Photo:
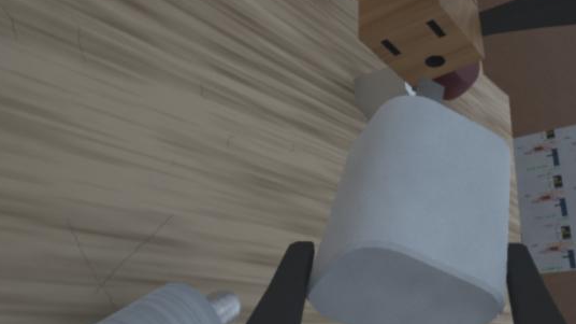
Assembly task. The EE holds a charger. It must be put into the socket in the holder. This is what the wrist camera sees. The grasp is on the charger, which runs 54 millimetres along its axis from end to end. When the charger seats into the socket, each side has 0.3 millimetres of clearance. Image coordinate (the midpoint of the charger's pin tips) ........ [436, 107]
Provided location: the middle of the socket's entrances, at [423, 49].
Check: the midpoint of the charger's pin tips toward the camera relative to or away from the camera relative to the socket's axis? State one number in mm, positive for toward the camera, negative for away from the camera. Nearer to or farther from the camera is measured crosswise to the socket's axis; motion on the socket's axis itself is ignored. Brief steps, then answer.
Leading end at [436, 107], socket at [423, 49]
Gap along the axis ≈ 12.9 mm
Pushed straight in, it lands at [433, 65]
Its miss has a component of 16.9 px away from the camera
Scale that way ≈ 2.4 px/mm
Offset = 16.9 / 2.4 = 7.0 mm
Final answer: -7.0
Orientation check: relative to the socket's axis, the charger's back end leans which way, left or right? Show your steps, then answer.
Leading end at [436, 107]
50 mm back along its center line: [404, 285]
If it were straight, that would be at [453, 314]
The difference has a component of 44.2 px left
At about 5.1 px/mm, that's 44.2 / 5.1 = 8.7 mm
Its back end leans asin(8.7 / 50) = 10° that way, so its leading end points right
Final answer: Left
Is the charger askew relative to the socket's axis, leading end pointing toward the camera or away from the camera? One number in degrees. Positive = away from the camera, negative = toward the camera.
+17
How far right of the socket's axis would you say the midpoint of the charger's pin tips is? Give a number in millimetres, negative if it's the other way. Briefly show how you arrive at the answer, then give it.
Leading end at [436, 107], socket at [423, 49]
Gap along the axis ≈ 12.9 mm
Pushed straight in, it lands at [433, 65]
Its miss has a component of 8.4 px right
Scale that way ≈ 3.95 px/mm
Offset = 8.4 / 3.95 = 2.1 mm
Final answer: +2.1
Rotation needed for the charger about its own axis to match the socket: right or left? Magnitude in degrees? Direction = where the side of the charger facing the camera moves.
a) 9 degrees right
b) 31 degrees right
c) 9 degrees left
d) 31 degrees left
b
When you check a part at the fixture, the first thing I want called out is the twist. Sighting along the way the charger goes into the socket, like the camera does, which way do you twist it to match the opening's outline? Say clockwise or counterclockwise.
clockwise
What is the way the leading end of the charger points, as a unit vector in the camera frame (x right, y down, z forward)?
[0.14, -0.70, 0.71]
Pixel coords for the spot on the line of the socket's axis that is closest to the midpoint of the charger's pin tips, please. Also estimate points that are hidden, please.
[426, 92]
